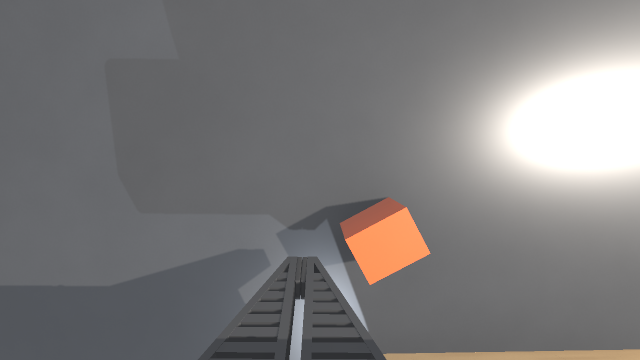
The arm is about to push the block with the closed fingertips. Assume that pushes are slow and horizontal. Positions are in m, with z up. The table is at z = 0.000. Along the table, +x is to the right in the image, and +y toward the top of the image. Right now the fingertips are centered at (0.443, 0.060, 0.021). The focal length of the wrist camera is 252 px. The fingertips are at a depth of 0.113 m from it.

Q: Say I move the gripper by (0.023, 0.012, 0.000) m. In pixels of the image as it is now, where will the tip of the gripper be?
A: (354, 239)

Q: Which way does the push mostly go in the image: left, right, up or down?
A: right

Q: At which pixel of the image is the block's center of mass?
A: (380, 236)

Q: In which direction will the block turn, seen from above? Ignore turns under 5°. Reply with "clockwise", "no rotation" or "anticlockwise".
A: clockwise

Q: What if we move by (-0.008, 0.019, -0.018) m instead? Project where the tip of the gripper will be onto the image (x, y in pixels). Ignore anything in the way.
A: (289, 213)

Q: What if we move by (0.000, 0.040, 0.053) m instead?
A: (287, 196)
